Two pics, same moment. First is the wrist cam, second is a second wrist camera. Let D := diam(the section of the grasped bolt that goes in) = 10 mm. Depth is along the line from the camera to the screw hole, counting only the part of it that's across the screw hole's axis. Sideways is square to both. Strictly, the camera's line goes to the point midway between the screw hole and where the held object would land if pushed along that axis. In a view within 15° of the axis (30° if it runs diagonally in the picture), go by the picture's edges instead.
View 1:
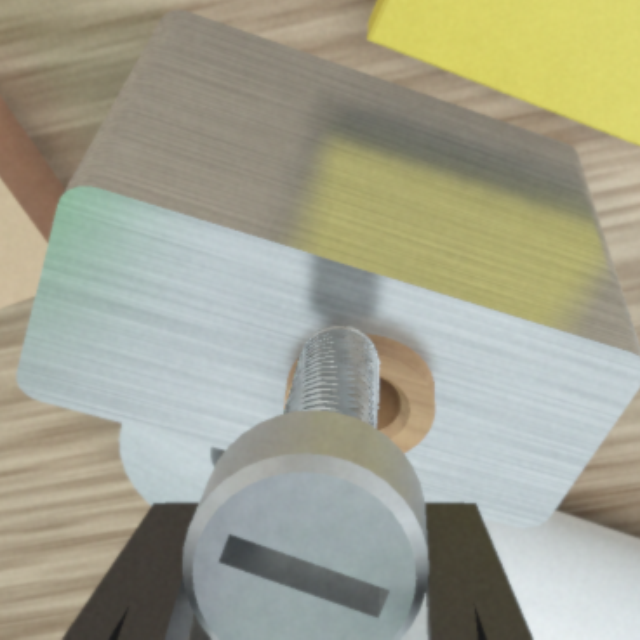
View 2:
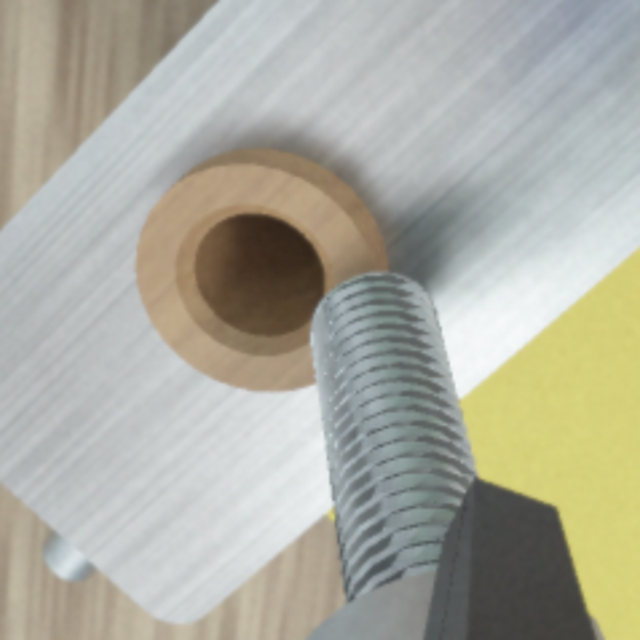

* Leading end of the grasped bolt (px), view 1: [339, 362]
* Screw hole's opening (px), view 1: [359, 410]
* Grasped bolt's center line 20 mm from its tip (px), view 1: [328, 431]
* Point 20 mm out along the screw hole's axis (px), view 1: [353, 539]
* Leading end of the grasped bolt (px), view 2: [374, 322]
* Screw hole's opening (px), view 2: [255, 281]
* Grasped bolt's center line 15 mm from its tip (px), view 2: [397, 446]
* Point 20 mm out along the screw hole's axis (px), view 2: [159, 407]
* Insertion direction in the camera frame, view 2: [0.13, -0.32, 0.94]
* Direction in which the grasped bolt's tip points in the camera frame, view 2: [-0.21, -0.46, 0.86]
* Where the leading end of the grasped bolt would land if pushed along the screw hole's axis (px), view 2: [379, 312]
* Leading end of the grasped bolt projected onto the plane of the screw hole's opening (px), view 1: [340, 352]
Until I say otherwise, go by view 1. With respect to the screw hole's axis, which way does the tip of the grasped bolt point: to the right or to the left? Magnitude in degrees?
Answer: 1 degree right
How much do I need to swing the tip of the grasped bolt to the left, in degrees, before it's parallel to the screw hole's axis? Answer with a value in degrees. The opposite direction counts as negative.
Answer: 1
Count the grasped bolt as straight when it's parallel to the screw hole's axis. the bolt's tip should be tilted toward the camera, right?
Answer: yes
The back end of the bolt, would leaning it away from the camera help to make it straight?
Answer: Yes
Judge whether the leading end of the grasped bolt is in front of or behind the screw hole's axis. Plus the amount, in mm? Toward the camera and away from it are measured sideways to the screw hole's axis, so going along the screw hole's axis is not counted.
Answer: 9.8 mm in front
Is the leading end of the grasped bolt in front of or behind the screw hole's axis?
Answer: In front
